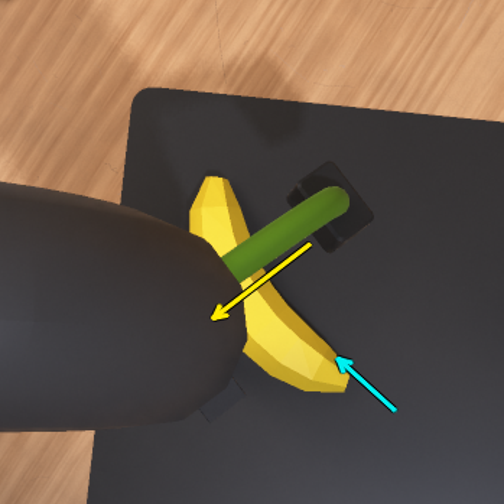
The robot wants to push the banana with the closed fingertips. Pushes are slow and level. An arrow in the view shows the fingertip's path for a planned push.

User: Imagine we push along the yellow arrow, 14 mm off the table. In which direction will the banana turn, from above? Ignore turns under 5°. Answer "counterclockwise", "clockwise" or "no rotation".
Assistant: counterclockwise
